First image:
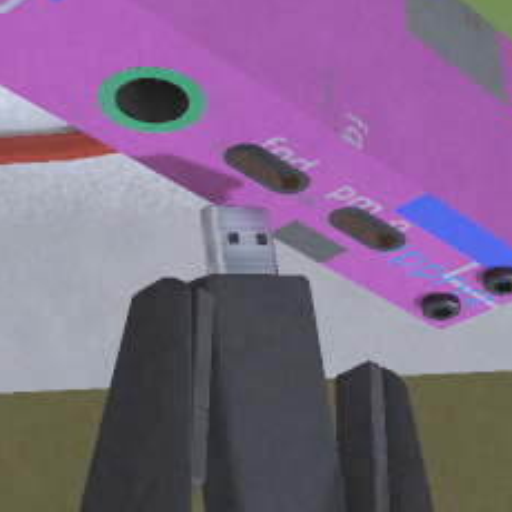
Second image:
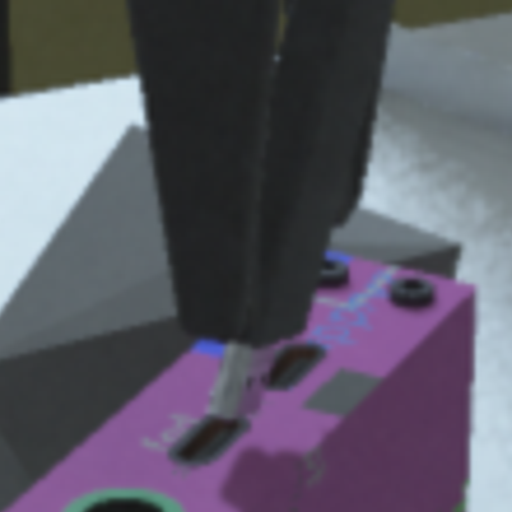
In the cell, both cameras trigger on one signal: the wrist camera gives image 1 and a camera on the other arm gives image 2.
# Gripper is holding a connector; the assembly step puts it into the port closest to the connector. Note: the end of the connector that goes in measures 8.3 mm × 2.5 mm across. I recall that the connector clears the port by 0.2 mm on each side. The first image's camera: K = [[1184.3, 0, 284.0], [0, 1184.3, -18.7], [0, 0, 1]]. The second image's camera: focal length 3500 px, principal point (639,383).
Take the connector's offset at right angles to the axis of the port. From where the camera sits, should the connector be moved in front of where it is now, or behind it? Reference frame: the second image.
behind

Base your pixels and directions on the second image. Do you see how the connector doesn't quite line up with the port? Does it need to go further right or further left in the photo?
It needs to go further left.

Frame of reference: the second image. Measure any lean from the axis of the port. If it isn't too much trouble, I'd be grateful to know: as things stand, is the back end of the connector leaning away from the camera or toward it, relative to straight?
Away

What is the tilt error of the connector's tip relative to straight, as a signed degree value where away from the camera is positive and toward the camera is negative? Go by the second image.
-15.9°

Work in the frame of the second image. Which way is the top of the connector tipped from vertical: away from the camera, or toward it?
away

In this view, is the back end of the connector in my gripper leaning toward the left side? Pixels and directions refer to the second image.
No

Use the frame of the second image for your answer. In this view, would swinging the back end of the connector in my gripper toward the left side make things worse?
No

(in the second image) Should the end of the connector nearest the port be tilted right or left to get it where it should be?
right
